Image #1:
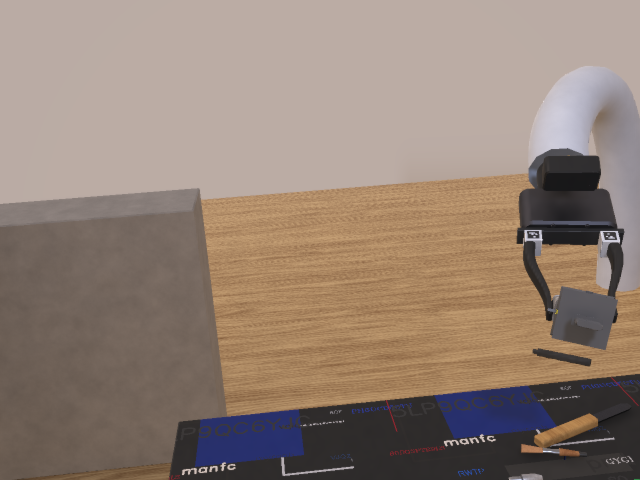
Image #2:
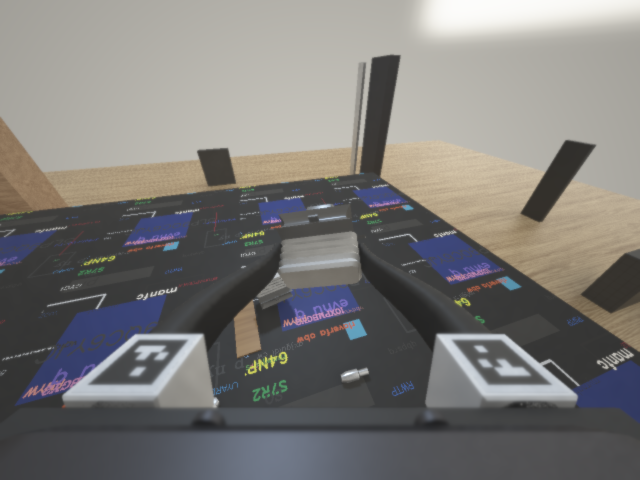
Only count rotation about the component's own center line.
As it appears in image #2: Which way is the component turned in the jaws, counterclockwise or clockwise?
Counterclockwise
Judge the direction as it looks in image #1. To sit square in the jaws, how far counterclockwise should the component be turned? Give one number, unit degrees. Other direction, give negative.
11
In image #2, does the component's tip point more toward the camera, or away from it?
Away
